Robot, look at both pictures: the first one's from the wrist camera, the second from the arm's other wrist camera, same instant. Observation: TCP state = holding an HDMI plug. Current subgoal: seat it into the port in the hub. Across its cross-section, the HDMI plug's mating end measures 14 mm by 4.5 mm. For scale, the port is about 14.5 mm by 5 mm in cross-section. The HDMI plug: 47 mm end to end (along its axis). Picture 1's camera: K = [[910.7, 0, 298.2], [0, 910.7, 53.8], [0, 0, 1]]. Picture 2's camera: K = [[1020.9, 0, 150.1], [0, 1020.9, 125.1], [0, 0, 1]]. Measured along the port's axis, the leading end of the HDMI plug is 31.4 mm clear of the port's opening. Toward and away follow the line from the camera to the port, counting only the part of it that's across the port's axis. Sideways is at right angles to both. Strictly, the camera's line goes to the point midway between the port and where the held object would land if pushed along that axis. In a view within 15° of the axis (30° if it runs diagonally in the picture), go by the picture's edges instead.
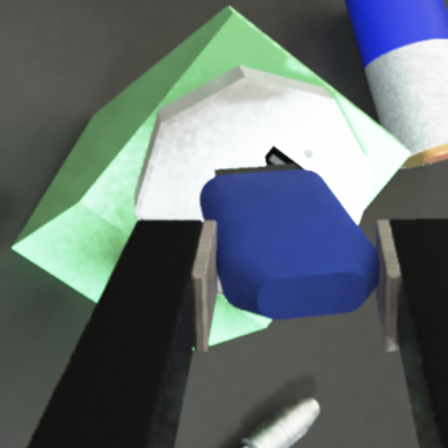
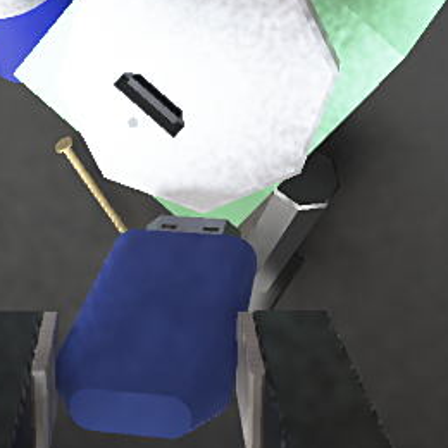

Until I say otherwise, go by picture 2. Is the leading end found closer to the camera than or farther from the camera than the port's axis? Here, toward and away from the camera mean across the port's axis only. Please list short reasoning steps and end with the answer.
Picture 2: leading end at (194, 230), port at (152, 101)
Picture 1: leading end at (255, 178), port at (292, 173)
Let g be the gap along the axis, d the offset away from picture 2's camera, and s the offset to the right in picture 2
s ≈ 16.0 mm
In picture 2 it looks 11.7 mm out along the axis: 0.31 g + 0.94 d - 0.14 s = 11.7
In picture 1 it looks -2.3 mm out along the axis: 0.38 g - 0.55 d - 0.74 s = -2.3
Solving: g = 31.5 mm, d = 4.4 mm
Final answer: farther
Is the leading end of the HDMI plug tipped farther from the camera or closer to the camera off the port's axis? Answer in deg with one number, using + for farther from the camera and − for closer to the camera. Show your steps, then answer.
If it were straight, the HDMI plug would be seen about 23° from end-on
It's seen about 26° from end-on
Its rear end leans 26 - 23 = 3° farther from the camera, so its leading end points closer to the camera
Final answer: -3
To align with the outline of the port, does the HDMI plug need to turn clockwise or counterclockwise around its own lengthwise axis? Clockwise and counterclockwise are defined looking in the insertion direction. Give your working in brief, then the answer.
Across its leading end, its midline runs from (148, 226) to (240, 233)
Matched to the port, that would run from (158, 199) to (229, 259)
So it's rolled about 40° counterclockwise
Final answer: clockwise
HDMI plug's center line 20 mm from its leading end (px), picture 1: (274, 218)
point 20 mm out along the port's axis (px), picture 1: (311, 210)
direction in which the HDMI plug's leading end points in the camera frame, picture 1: [-0.19, -0.16, 0.97]
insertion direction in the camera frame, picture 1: [-0.19, -0.21, 0.96]
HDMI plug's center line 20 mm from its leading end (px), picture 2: (172, 292)
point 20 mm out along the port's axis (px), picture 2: (129, 132)
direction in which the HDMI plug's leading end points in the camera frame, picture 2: [0.18, -0.32, 0.93]
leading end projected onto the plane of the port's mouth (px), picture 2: (219, 165)
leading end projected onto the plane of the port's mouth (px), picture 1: (232, 125)
